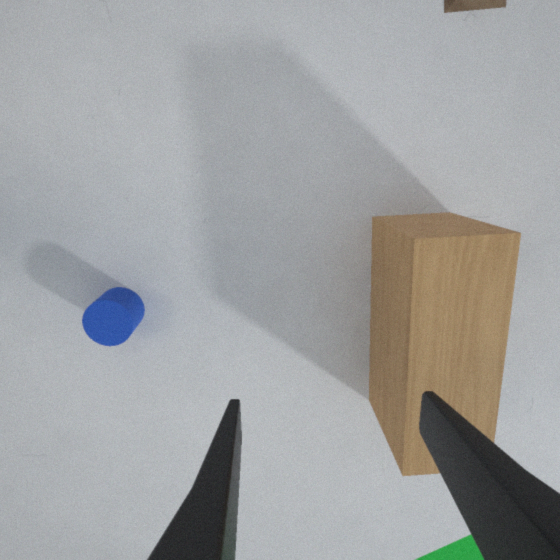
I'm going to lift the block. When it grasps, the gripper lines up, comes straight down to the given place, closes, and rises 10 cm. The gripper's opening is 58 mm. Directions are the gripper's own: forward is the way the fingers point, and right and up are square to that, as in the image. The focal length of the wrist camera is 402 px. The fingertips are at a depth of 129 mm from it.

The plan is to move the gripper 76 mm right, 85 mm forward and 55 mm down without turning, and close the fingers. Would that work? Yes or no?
Yes

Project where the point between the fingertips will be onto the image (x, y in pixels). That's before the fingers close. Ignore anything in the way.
[436, 400]

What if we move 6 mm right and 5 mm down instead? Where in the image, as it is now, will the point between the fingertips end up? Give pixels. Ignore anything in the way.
[348, 428]

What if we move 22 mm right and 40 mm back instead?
[456, 518]

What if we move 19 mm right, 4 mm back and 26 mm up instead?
[399, 343]

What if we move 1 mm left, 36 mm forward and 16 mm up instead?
[313, 325]
